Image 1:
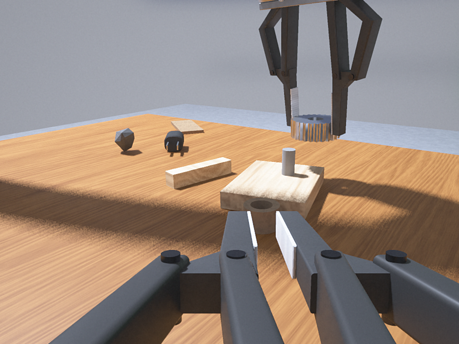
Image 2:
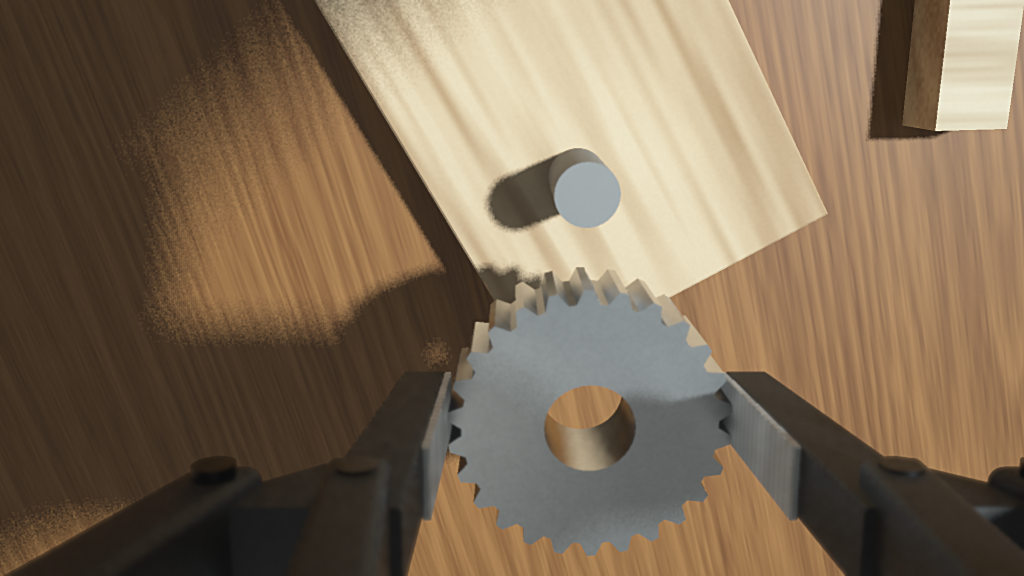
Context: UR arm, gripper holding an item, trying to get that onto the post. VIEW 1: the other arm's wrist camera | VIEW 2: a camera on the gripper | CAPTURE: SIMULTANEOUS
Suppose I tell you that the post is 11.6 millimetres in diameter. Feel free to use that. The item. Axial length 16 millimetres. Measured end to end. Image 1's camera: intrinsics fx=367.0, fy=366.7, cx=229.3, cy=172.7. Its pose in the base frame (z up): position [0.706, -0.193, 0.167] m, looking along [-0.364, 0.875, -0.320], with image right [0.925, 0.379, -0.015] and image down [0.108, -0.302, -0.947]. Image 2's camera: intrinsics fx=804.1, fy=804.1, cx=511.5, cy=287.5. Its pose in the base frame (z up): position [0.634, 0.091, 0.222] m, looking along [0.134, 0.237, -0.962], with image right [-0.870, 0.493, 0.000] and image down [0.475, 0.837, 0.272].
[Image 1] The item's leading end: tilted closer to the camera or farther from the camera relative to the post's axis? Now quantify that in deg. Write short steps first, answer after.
If it were straight, the item would be seen about 77° from end-on
It's seen about 76° from end-on
Its rear end leans 77 - 76 = 1° closer to the camera, so its leading end points farther from the camera
So: 1 deg farther
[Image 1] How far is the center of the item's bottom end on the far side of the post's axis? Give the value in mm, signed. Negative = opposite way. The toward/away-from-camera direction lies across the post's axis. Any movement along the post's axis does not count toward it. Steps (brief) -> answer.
Leading end at (314, 136), post at (288, 149)
Gap along the axis ≈ 7.1 mm
Pushed straight on, it lands at (314, 143)
Its miss has a component of 6.8 px farther from the camera
Scale that way ≈ 0.27 px/mm
Offset = 6.8 / 0.27 = 25.2 mm
So: 25.2
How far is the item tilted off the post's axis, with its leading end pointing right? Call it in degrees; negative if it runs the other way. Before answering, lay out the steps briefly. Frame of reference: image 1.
Leading end at (314, 136)
10 mm back along its center line: (315, 125)
If it were straight, that would be at (315, 125)
The difference has a component of 0.2 px left
At about 1.11 px/mm, that's 0.2 / 1.11 = 0.2 mm
Its rear end leans asin(0.2 / 10) = 1° that way, so its leading end points right
So: 1
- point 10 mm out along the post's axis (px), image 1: (289, 138)
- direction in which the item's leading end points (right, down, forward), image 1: [0.04, 0.94, 0.34]
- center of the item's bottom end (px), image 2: (581, 391)
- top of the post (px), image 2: (587, 195)
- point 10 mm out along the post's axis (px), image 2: (593, 205)
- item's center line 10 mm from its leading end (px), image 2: (586, 413)
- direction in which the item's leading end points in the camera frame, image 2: [0.00, -0.24, 0.97]
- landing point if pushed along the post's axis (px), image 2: (578, 375)
